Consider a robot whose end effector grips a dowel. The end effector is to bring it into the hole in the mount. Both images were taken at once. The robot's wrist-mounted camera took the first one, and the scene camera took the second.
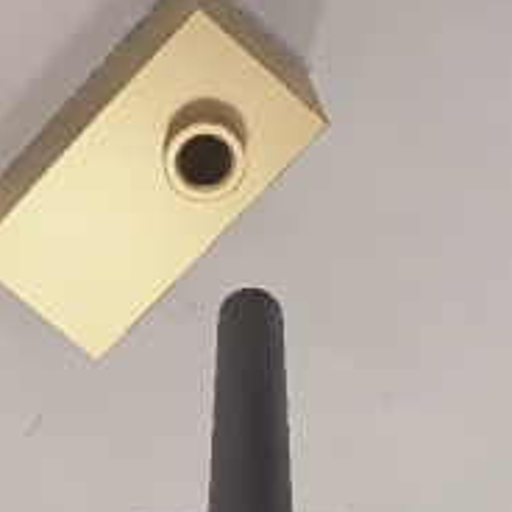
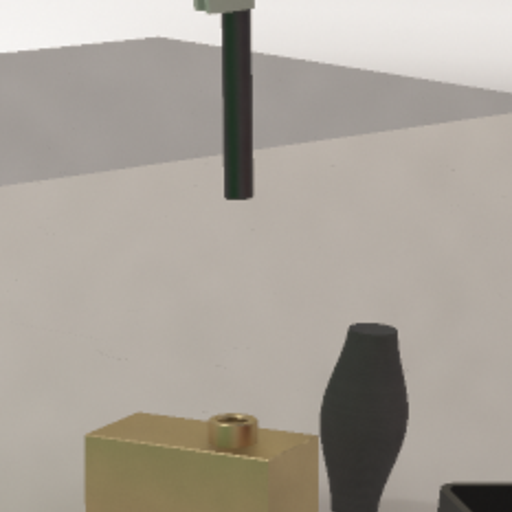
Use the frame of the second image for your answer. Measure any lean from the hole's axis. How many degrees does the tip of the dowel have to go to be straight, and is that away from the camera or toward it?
3.8°, away from the camera

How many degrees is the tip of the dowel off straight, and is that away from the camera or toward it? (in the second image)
3.8°, toward the camera

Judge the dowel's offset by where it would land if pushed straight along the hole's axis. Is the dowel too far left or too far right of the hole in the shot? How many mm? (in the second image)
Right, 1.4 mm

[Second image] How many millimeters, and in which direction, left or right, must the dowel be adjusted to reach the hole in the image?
1.4 mm, left

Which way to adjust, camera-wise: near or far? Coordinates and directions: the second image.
Far.
